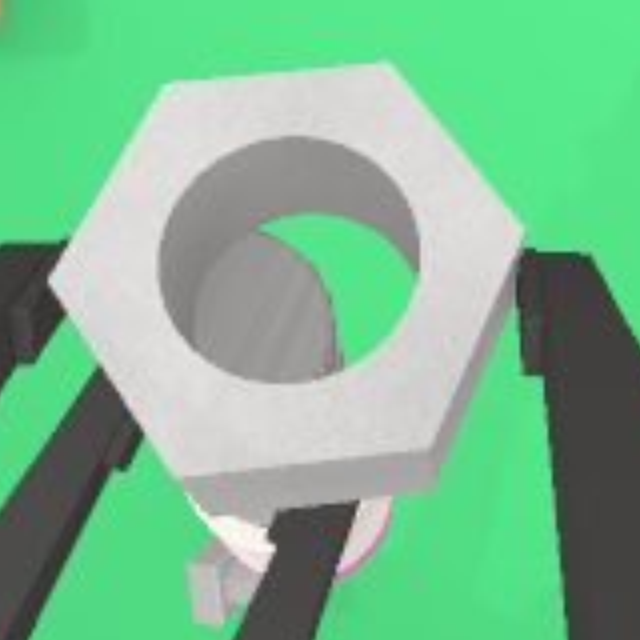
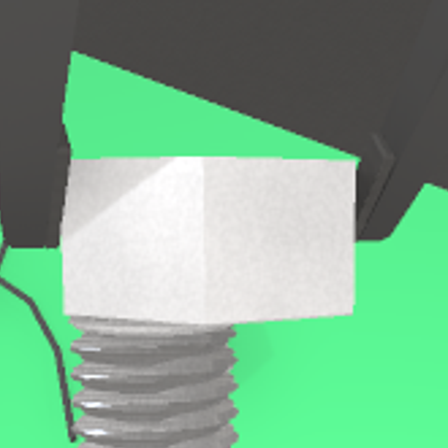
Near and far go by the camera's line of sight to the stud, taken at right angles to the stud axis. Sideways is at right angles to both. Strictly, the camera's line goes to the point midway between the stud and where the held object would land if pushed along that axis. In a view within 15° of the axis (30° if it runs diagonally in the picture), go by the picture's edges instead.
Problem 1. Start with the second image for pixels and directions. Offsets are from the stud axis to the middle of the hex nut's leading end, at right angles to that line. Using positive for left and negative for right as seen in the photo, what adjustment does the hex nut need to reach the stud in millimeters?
+9 mm
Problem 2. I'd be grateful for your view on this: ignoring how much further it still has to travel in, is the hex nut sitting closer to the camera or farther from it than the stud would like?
farther
